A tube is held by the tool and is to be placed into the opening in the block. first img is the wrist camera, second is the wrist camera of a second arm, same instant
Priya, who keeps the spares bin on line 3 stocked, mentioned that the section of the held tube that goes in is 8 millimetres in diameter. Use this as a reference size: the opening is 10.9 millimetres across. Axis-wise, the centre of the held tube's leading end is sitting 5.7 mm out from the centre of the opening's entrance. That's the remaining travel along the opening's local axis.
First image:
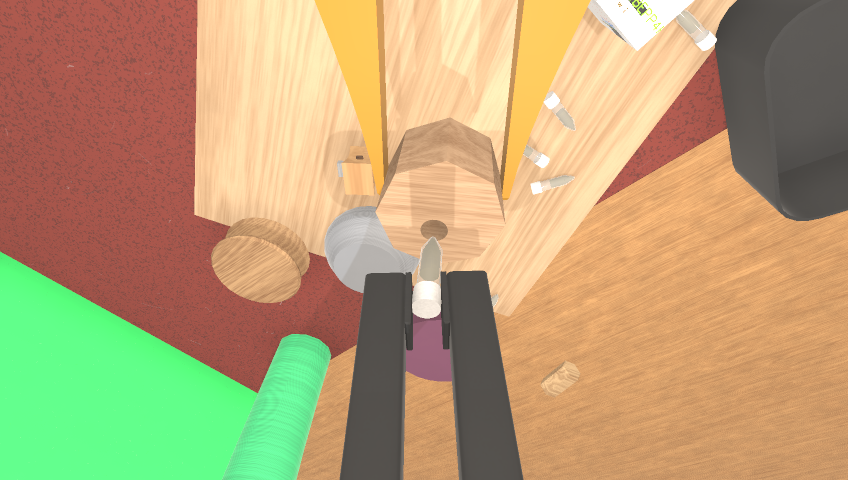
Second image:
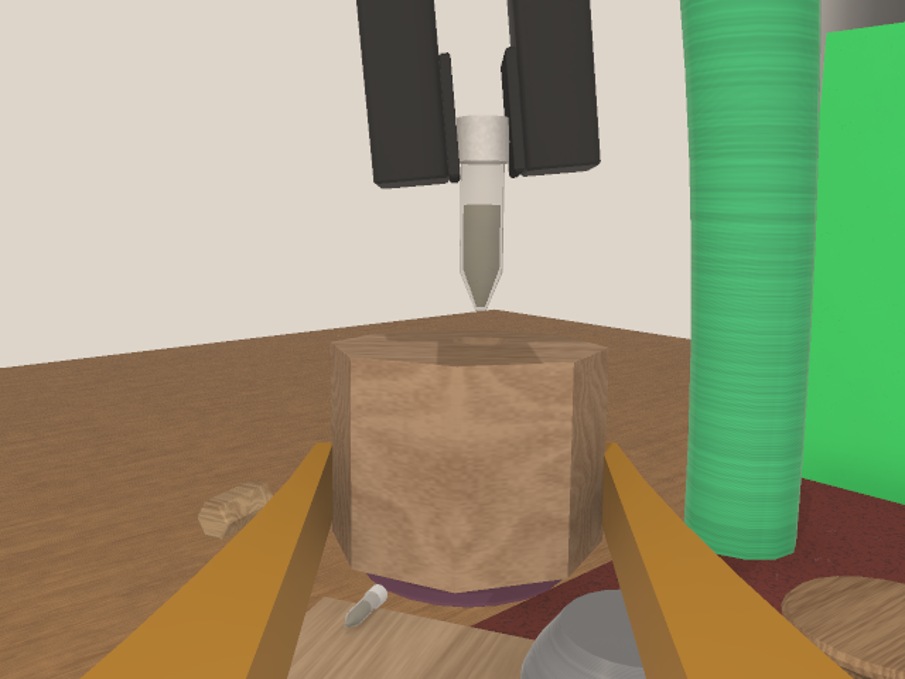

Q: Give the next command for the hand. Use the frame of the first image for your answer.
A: It's lined up and straight, so push it straight in.
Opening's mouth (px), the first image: [434, 230]
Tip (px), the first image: [433, 238]
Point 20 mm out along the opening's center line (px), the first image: [430, 265]
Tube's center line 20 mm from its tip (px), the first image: [429, 275]
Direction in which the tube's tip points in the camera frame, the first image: [0.08, -0.65, 0.76]
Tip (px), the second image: [480, 310]
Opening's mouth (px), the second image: [479, 340]
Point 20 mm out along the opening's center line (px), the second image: [481, 234]
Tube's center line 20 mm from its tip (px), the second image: [482, 202]
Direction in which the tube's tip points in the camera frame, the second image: [-0.01, 0.99, 0.13]
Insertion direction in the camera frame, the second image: [-0.01, 0.99, 0.13]
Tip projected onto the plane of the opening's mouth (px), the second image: [480, 341]
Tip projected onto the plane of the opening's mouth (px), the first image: [434, 229]

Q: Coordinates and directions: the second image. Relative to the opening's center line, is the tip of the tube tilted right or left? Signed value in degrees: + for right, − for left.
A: 0

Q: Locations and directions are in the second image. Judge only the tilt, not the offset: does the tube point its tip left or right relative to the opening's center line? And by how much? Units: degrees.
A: 0°
